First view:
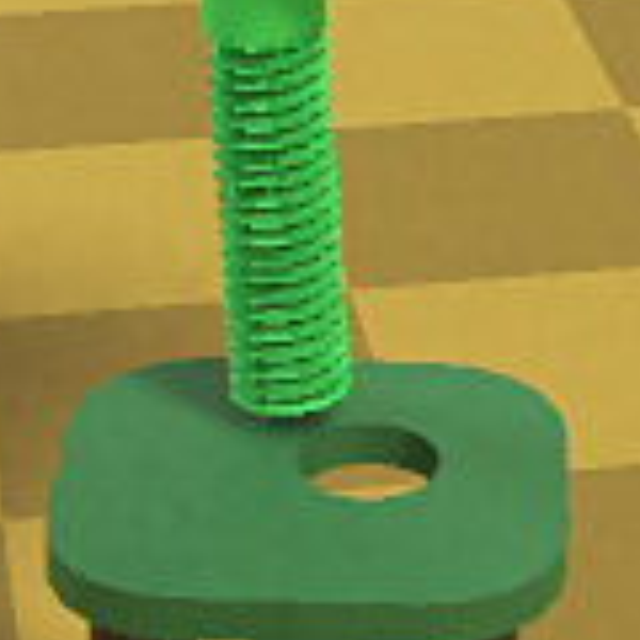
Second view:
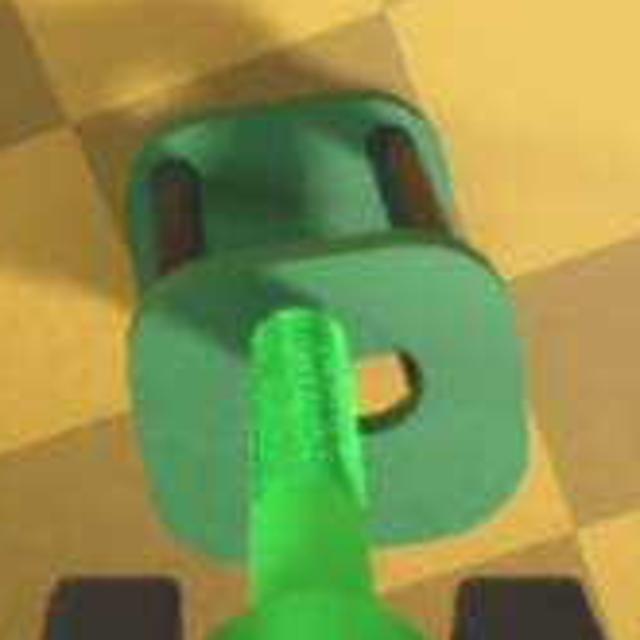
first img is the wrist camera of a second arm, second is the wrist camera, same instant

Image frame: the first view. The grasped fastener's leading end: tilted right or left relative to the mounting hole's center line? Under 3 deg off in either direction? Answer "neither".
right
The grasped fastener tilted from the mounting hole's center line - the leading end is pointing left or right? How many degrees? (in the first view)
right, 3.8 deg
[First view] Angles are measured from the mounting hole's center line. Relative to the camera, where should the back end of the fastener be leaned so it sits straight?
Toward the camera
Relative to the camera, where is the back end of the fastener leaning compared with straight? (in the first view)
Away from the camera
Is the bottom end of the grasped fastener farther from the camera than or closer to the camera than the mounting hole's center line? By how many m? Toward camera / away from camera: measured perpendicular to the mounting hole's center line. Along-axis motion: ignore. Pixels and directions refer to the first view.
farther, 0.0059 m
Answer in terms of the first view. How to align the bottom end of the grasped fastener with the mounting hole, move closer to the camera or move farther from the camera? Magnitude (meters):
closer, 0.0059 m
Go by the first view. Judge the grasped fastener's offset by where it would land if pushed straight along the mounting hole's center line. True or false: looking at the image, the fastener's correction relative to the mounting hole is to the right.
True
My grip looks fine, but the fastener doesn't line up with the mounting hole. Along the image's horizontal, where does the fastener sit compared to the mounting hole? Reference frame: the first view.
To the left of it.
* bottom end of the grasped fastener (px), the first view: (290, 391)
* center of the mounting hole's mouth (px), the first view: (368, 460)
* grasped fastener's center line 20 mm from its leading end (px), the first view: (270, 96)
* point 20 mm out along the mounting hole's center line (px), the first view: (370, 169)
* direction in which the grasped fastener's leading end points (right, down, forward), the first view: [0.06, 0.98, 0.16]
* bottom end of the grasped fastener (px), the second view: (298, 349)
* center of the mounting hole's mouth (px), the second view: (368, 388)
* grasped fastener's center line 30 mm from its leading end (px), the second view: (311, 578)
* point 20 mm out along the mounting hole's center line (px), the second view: (410, 545)
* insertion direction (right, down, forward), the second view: [0.00, -0.36, 0.93]
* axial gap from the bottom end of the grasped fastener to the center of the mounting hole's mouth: 0.0016 m
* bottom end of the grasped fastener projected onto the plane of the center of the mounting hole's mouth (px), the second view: (296, 339)
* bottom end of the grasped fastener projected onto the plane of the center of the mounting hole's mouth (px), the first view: (290, 413)
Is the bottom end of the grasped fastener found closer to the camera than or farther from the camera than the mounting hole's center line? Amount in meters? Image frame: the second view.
closer, 0.0060 m
